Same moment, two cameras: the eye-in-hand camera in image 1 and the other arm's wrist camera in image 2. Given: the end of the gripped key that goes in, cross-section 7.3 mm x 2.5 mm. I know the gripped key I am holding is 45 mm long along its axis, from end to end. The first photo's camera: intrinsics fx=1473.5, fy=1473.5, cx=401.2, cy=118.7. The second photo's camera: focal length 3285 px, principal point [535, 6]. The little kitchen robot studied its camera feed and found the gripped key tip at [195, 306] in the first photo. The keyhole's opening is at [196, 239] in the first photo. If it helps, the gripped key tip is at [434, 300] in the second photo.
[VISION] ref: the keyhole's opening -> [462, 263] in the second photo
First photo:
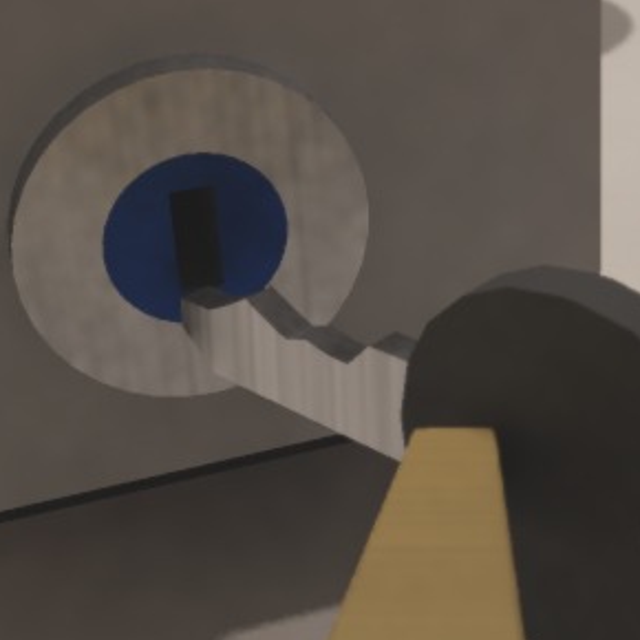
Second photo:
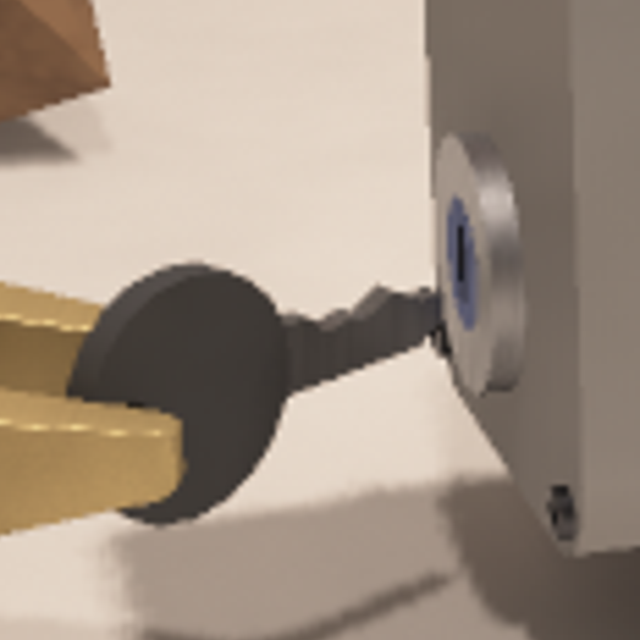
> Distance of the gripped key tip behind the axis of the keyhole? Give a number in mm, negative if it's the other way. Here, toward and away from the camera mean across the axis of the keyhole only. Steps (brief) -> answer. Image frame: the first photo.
The first photo: tip at [195, 306], keyhole at [196, 239]
The second photo: tip at [434, 300], keyhole at [462, 263]
Let g be the gap along the axis, d the offset away from the first photo's camera, and s the offset to the right in the first photo
s ≈ -1.9 mm
In the first photo it looks 4.3 mm out along the axis: 0.46 g + 0.89 d + 0.02 s = 4.3
In the second photo it looks 3.1 mm out along the axis: 0.98 g + 0.02 d - 0.2 s = 3.1
Solving: g = 2.7 mm, d = 3.5 mm
=> 3.5

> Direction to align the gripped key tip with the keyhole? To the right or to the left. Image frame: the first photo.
Right

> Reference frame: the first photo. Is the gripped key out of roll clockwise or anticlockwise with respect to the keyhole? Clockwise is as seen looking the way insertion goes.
Clockwise

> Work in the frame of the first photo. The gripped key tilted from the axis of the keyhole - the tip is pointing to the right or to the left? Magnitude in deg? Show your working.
Tip at [195, 306]
30 mm back along its center line: [543, 459]
If it were straight, that would be at [299, 570]
The difference has a component of 276.1 px to the right
At about 18.2 px/mm, that's 276.1 / 18.2 = 15.2 mm
Its back end leans asin(15.2 / 30) = 30° that way, so its tip points to the left
=> 30 deg left
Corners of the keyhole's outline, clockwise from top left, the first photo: [168, 192], [212, 184], [224, 284], [180, 292]
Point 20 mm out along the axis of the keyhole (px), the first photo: [258, 381]
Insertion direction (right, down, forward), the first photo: [-0.31, -0.35, 0.89]
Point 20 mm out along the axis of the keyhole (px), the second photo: [261, 285]
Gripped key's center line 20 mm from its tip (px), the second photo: [282, 356]
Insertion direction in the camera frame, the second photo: [0.97, -0.09, 0.23]
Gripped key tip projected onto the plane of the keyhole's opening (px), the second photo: [461, 297]
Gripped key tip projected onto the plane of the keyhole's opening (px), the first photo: [188, 289]
